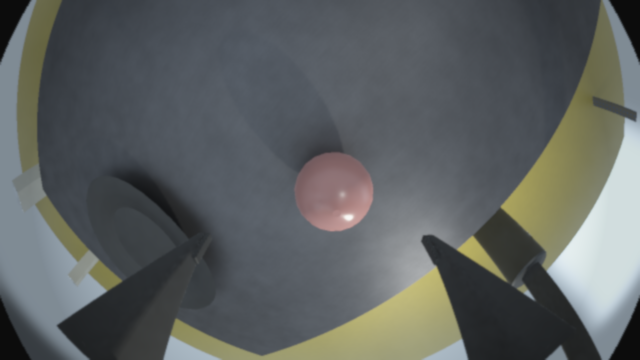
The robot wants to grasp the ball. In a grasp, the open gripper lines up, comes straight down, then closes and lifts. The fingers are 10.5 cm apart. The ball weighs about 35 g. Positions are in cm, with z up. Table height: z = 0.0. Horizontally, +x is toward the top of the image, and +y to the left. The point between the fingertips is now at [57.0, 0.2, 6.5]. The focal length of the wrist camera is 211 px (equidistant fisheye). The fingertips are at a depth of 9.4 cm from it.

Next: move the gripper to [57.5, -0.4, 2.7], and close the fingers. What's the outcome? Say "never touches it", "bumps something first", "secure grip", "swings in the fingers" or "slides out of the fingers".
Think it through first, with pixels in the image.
Open fingertips: [242, 190] and [407, 192]
Their height above the table: 2.7 cm
Way in: clear.
The fingers overlap it by 2.1 cm from their tips.
Width at the pads: 4.7 cm
Once gripped, the pads press on it about 10° from head-on.
Weight: about 35 g
Center of mass: [333, 191], 0.1 cm horizontally from the middle of where it's gripped
The pads can hold that.
Answer: secure grip

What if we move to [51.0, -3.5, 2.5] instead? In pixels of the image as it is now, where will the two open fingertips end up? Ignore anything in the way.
[298, 263] and [422, 257]

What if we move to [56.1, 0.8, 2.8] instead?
[229, 210] and [388, 212]

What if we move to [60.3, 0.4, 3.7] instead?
[216, 154] and [410, 156]

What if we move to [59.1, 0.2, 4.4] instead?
[218, 180] and [414, 182]

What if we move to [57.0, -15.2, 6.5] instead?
[489, 226] and [557, 213]
